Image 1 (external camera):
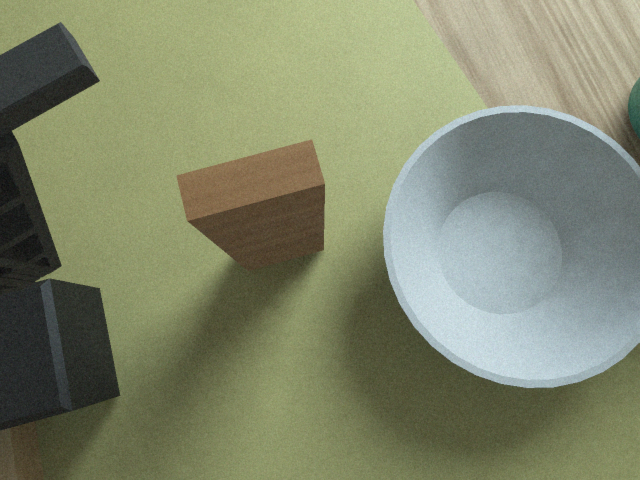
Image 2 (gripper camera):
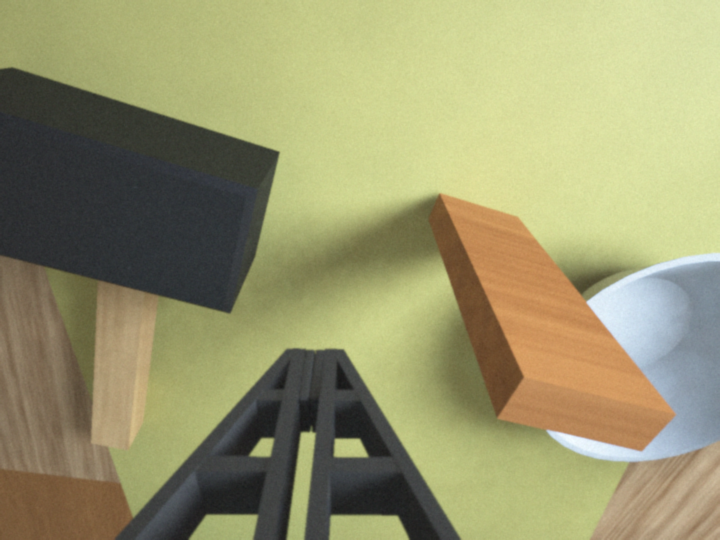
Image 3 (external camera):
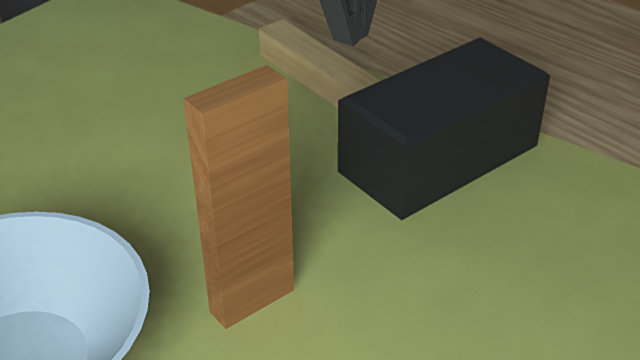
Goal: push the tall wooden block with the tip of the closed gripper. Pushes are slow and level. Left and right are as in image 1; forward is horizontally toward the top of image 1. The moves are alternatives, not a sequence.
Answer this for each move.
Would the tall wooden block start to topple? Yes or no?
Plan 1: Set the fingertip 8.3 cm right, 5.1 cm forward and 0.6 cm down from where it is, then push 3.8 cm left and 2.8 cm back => Yes
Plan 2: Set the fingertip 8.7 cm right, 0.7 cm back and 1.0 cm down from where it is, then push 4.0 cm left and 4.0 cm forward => Yes
